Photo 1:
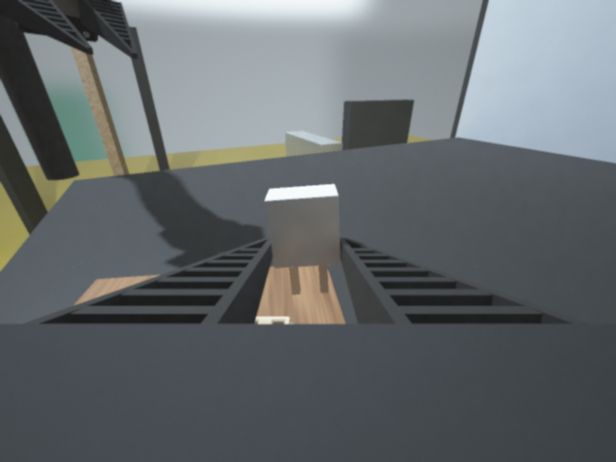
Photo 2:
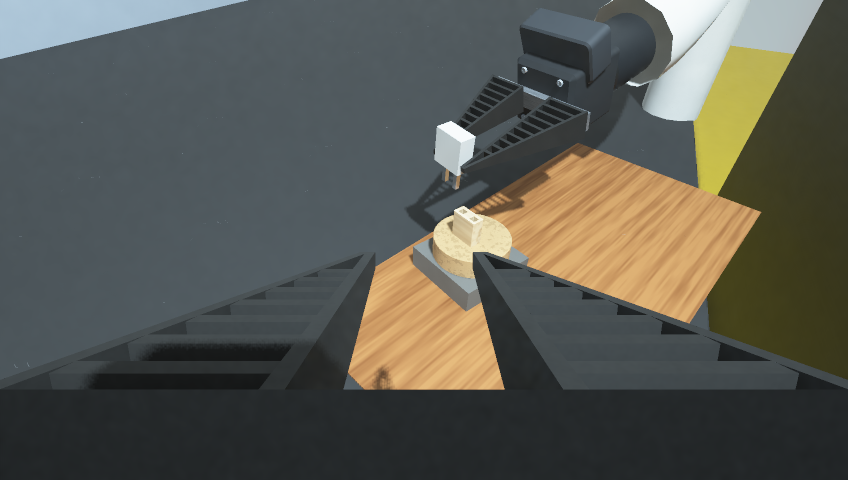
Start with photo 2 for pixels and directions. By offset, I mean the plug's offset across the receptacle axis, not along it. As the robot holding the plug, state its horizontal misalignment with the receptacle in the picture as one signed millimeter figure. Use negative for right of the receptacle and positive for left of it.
+16.0 mm
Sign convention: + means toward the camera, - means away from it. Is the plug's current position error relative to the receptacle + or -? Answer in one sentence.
The error is -.
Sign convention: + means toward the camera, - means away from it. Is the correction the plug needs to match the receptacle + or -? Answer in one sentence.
The correction is +.
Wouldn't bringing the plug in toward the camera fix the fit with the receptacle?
Yes
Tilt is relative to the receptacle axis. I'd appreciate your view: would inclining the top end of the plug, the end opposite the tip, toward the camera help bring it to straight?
No
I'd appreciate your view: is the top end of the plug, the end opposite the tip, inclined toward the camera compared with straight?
Yes
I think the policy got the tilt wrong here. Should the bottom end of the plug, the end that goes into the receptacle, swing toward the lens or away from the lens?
toward
